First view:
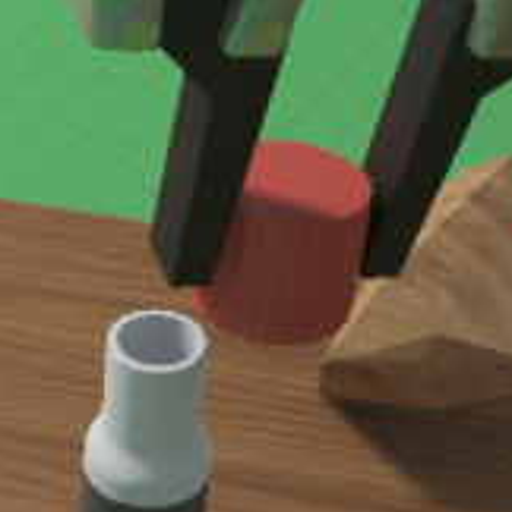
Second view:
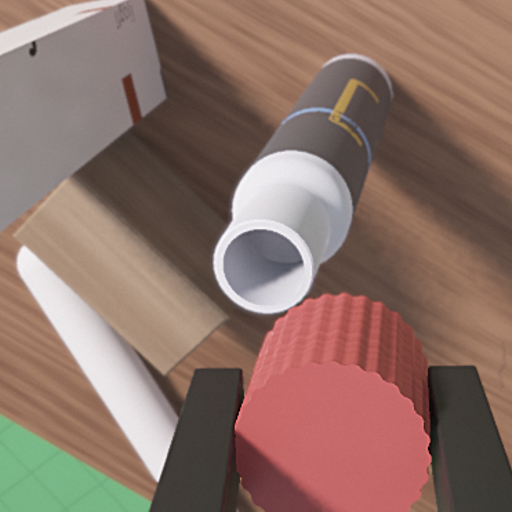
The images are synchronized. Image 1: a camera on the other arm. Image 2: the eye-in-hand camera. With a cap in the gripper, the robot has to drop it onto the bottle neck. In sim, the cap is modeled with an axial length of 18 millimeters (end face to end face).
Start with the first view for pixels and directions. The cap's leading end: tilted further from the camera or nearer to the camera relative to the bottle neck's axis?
nearer
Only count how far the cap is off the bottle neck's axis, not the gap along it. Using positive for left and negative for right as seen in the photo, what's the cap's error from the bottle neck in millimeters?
-14.3 mm
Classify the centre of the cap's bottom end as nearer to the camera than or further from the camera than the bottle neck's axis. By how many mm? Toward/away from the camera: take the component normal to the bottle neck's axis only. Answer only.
nearer, 2.9 mm
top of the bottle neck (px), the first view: (157, 339)
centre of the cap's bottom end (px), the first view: (271, 300)
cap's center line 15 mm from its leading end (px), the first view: (287, 199)
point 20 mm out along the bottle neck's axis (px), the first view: (167, 217)
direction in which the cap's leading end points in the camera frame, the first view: [-0.01, 0.88, 0.48]
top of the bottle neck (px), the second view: (263, 267)
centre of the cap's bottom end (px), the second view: (343, 373)
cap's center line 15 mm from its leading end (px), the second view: (333, 438)
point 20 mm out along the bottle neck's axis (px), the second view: (225, 342)
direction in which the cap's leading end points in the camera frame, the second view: [0.08, -0.23, 0.97]
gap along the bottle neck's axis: 10.5 mm
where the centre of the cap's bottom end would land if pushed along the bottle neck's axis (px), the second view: (353, 331)
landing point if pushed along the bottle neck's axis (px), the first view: (263, 363)
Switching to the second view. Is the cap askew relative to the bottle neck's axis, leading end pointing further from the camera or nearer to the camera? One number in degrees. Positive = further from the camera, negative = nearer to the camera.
5
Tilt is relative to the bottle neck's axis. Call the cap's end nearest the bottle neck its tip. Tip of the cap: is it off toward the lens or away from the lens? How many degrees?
Away from the lens, 5°
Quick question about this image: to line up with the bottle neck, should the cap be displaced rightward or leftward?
It should be displaced leftward.
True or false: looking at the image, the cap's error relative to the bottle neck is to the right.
True
